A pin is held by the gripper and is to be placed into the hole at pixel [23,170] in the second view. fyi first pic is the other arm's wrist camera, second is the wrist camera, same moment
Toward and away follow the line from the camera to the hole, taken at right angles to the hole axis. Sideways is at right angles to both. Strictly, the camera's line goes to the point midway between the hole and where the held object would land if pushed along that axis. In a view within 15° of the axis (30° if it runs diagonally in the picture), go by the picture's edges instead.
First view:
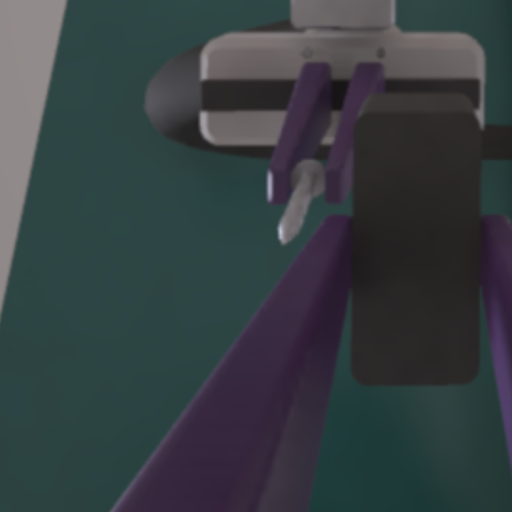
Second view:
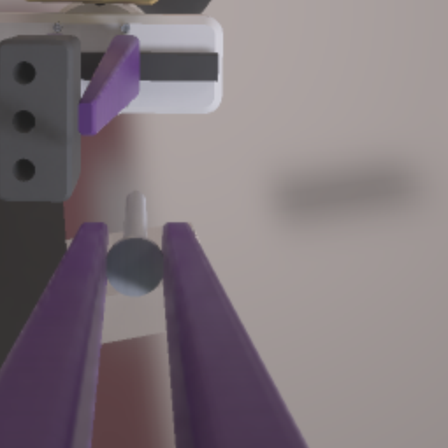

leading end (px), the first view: (283,242)
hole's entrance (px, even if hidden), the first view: (429,276)
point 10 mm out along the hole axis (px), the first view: (428,251)
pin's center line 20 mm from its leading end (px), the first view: (299,203)
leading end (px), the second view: (135,190)
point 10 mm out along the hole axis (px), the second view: (13,183)
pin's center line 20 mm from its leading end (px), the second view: (135,225)
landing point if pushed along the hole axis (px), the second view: (138,171)
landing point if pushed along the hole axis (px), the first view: (266,277)
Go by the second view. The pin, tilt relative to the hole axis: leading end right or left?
left
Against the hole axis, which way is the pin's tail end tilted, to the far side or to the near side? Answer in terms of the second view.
near side
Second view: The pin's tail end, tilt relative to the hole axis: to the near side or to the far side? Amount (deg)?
2° to the near side
